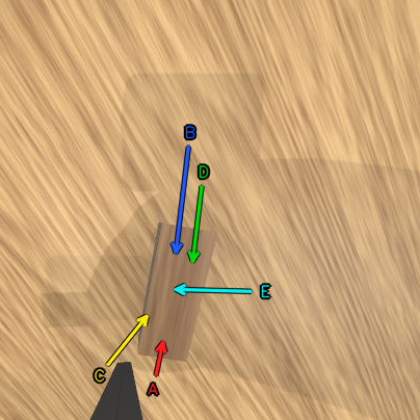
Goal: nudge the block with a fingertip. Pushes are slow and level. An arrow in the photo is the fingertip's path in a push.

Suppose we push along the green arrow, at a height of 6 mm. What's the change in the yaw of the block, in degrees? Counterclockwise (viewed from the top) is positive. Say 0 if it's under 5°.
-6
